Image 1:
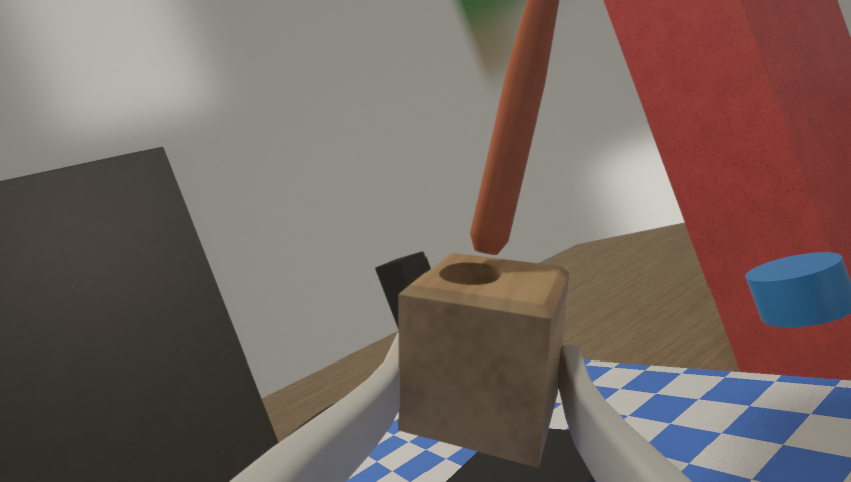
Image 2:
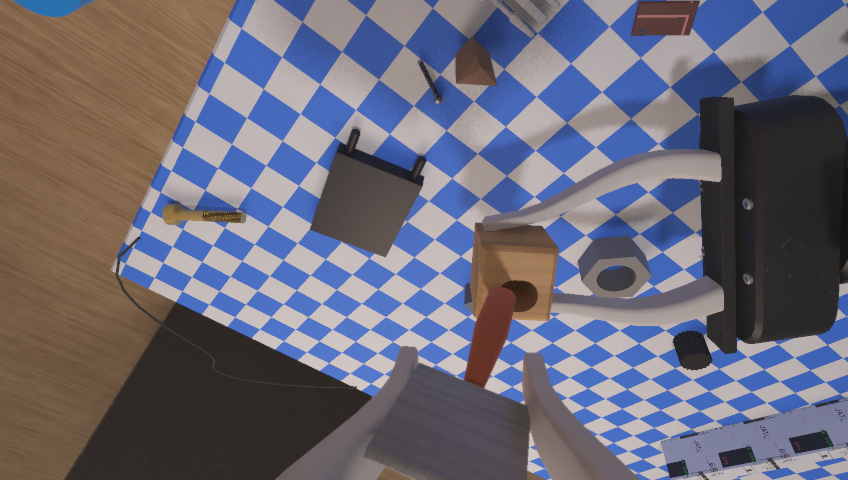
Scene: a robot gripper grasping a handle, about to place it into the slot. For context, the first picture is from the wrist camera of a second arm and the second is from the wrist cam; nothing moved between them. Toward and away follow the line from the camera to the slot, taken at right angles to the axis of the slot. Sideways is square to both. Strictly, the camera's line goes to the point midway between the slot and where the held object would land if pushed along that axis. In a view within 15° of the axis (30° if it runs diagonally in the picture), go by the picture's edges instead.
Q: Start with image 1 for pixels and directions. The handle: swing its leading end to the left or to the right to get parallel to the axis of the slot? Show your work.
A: Leading end at (485,252)
50 mm back along its center line: (530,57)
If it were straight, that would be at (495,45)
The difference has a component of 37.4 px to the right
At about 4.21 px/mm, that's 37.4 / 4.21 = 8.9 mm
Its rear end leans asin(8.9 / 50) = 10° that way, so its leading end points to the left
=> Right
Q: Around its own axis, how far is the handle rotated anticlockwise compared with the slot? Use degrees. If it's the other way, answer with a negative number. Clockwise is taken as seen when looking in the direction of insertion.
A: -13
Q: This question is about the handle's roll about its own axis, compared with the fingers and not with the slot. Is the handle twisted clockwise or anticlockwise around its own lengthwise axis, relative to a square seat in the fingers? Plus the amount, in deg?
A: Clockwise, 16°
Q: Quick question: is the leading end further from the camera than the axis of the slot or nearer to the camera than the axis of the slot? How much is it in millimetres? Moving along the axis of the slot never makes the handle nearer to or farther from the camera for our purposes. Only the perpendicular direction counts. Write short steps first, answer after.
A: Image 1: leading end at (485,252), slot at (470,273)
Image 2: leading end at (502,295), slot at (517,296)
Let g be the gap along the axis, d the offset away from image 1's camera, and s the offset to the right in image 1
s ≈ 3.6 mm
In image 1 it looks 5.5 mm out along the axis: 0.95 g + 0.31 d = 5.5
In image 2 it looks -5.6 mm across the axis (right is positive): -0.99 d + 0.17 s = -5.6
Solving: g = 3.7 mm, d = 6.3 mm
=> Further, 6.3 mm
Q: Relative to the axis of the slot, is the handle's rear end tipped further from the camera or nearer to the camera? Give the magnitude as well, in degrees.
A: Further, 11°
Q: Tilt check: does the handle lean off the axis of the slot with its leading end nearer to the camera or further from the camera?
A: Nearer
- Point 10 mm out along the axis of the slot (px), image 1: (471,233)
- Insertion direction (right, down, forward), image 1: [-0.02, 0.97, 0.26]
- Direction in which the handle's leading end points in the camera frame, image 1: [-0.21, 0.97, 0.09]
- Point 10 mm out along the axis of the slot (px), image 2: (521,306)
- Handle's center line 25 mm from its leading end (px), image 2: (497,312)
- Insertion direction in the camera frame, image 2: [0.02, -0.30, 0.95]
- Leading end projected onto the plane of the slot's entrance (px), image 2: (501,291)
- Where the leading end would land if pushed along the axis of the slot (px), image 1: (484,266)
